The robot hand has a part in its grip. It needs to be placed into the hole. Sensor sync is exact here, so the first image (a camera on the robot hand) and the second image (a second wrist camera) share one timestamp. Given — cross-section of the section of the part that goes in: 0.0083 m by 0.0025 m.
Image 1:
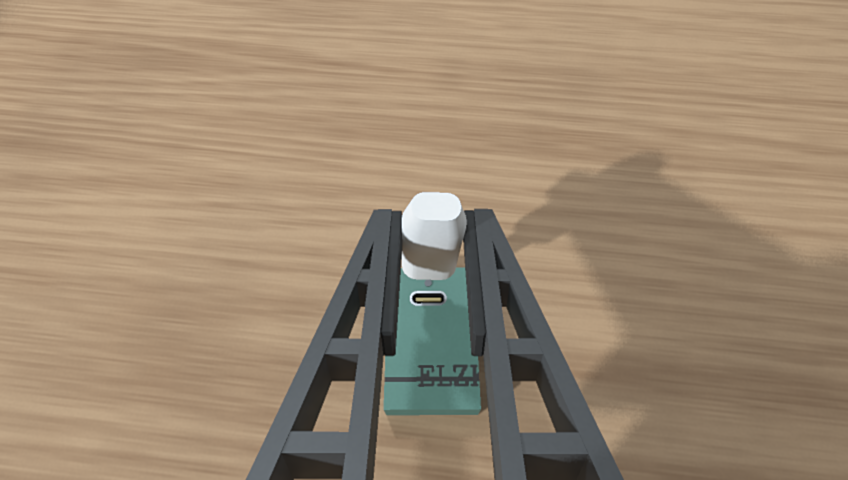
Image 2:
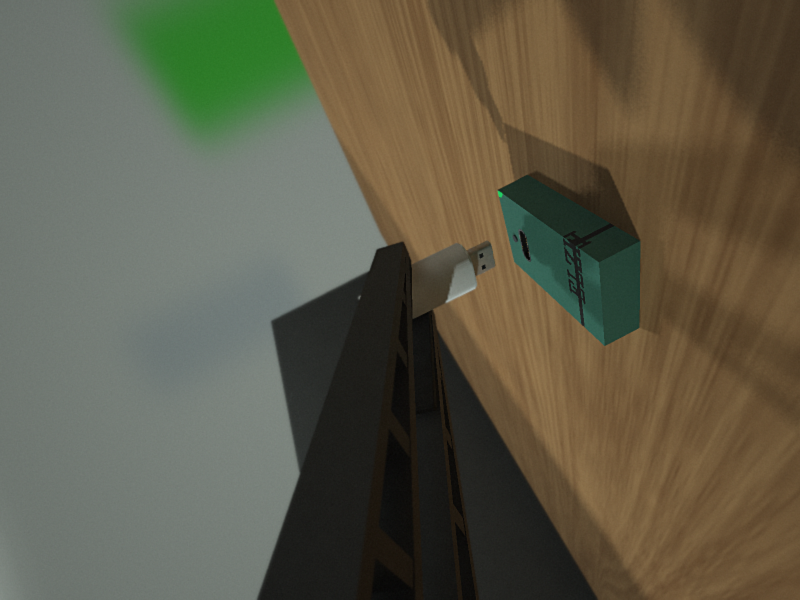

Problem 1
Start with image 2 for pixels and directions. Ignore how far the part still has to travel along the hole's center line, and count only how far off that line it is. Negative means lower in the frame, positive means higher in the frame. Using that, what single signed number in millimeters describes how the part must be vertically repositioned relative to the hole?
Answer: -2 mm
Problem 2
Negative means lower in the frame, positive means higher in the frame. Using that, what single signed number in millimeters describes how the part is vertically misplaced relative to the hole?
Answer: +2 mm
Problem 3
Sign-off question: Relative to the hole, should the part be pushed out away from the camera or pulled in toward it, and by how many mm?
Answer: In toward the camera, 3 mm
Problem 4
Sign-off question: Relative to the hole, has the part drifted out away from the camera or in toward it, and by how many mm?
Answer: Out away from the camera, 3 mm
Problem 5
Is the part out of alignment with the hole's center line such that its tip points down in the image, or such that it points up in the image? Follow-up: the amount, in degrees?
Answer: Down, 1 deg
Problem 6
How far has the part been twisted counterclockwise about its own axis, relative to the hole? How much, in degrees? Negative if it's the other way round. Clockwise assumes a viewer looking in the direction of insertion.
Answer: 0
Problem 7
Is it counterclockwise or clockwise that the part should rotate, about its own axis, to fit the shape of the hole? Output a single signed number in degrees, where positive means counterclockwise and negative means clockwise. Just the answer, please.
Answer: 0
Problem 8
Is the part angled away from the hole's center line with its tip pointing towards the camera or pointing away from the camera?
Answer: Away
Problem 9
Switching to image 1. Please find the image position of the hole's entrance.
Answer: (428, 298)
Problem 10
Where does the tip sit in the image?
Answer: (427, 275)
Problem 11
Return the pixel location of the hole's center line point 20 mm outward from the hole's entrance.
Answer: (427, 266)
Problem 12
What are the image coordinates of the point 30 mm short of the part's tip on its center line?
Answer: (434, 220)
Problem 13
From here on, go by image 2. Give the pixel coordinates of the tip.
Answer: (491, 253)
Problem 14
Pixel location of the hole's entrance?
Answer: (524, 245)
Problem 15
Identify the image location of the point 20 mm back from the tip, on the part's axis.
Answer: (421, 287)
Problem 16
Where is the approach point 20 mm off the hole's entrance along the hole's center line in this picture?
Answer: (454, 282)
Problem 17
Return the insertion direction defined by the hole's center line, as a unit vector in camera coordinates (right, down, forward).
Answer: [0.89, -0.46, 0.02]
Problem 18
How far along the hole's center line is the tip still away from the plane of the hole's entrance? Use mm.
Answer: 8 mm
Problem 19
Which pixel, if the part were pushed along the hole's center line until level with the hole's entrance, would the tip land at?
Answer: (518, 240)
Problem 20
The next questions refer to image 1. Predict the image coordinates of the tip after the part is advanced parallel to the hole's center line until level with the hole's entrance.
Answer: (427, 286)
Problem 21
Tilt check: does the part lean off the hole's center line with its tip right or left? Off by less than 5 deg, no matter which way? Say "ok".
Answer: ok
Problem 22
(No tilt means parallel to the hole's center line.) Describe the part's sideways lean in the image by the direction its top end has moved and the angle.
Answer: Right, 3°
